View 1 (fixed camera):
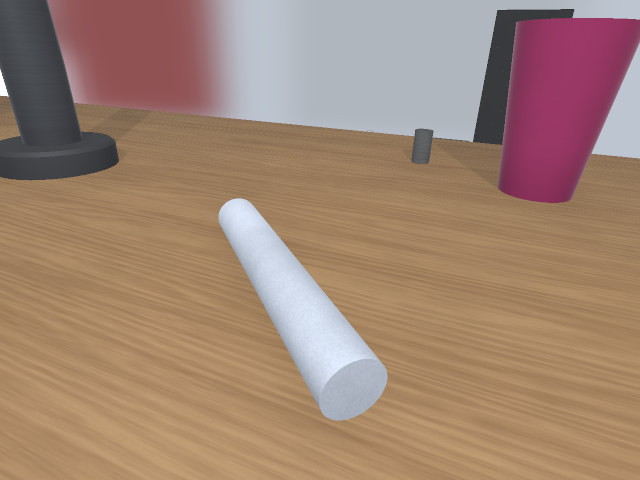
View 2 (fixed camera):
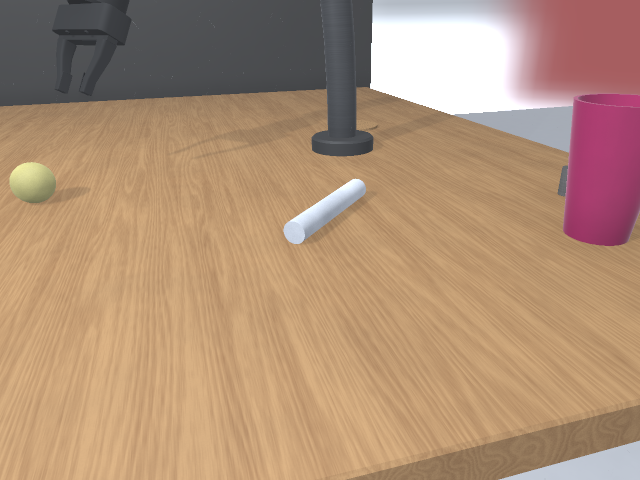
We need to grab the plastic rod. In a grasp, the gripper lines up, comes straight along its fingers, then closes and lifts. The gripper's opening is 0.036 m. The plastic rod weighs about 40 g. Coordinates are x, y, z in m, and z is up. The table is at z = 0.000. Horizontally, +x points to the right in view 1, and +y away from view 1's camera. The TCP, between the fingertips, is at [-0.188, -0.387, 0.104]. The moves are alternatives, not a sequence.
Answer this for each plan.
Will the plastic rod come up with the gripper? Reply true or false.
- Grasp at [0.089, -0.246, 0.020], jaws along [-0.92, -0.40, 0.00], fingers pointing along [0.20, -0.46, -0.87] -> false
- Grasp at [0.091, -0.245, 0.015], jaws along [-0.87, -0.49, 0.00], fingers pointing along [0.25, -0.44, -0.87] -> true
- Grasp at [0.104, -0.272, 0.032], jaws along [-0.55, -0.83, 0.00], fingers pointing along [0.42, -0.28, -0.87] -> false
